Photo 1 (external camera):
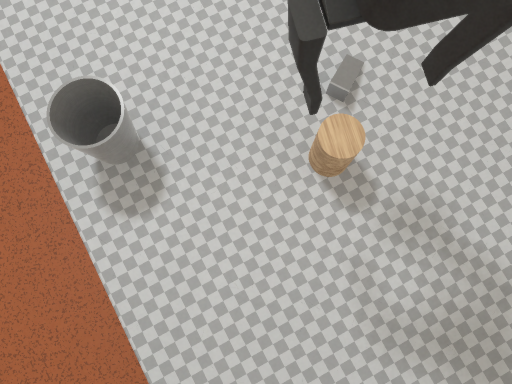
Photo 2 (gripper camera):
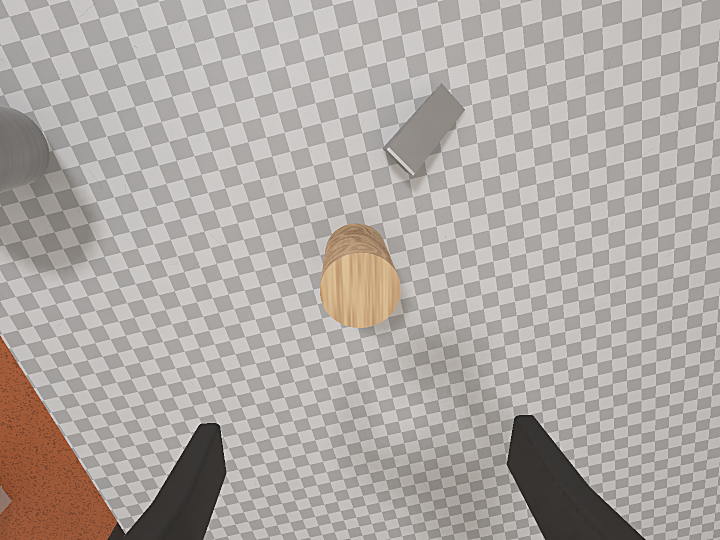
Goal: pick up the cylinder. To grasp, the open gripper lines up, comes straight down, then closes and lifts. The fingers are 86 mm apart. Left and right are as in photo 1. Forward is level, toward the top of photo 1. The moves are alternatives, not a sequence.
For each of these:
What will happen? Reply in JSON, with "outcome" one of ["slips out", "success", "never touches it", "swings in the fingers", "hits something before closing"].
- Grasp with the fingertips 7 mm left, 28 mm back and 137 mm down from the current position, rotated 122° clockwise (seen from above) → {"outcome": "hits something before closing"}
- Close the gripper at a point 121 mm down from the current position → {"outcome": "success"}
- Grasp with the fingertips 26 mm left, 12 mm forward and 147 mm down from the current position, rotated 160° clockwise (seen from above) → {"outcome": "slips out"}
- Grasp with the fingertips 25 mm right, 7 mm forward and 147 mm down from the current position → {"outcome": "hits something before closing"}
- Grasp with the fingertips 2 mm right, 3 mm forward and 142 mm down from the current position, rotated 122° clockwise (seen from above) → {"outcome": "success"}
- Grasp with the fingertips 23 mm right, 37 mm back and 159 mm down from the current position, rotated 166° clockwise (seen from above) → {"outcome": "never touches it"}
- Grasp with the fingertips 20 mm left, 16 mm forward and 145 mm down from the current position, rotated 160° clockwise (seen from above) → {"outcome": "slips out"}
